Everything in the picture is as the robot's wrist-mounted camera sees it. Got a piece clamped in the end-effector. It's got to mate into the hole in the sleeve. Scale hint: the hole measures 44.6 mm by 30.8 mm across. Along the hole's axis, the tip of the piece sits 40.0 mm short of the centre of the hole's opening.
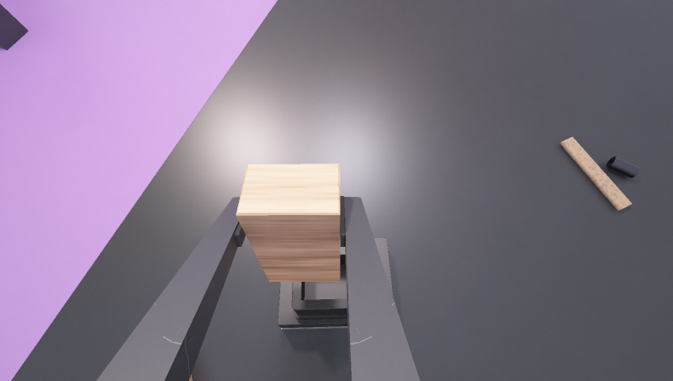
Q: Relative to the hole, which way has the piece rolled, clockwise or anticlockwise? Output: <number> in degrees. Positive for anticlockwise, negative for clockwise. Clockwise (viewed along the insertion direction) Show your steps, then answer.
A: Across its leading end, its midline runs from (273, 260) to (338, 260)
Matched to the hole, that would run from (273, 261) to (338, 259)
So it's rolled about 1° clockwise
So: -1
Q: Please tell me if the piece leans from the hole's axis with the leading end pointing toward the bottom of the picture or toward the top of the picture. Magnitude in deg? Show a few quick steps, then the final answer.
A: Leading end at (306, 260)
50 mm back along its center line: (296, 215)
If it were straight, that would be at (296, 226)
The difference has a component of 11.8 px toward the top of the picture
At about 2.04 px/mm, that's 11.8 / 2.04 = 5.8 mm
Its rear end leans asin(5.8 / 50) = 7° that way, so its leading end points toward the bottom of the picture
So: down, 7°
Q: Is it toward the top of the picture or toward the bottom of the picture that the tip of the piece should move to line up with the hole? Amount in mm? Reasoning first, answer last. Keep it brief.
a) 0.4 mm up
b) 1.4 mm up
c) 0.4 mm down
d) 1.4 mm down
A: Leading end at (306, 260), hole at (333, 276)
Gap along the axis ≈ 40.0 mm
Pushed straight in, it lands at (311, 278)
Its miss has a component of 2.0 px toward the bottom of the picture
Scale that way ≈ 1.44 px/mm
Offset = 2.0 / 1.44 = 1.4 mm
So: b
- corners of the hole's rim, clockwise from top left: (302, 255), (363, 253), (367, 298), (300, 299)
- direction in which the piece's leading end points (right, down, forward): [0.01, 0.60, 0.80]
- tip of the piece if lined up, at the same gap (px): (332, 258)
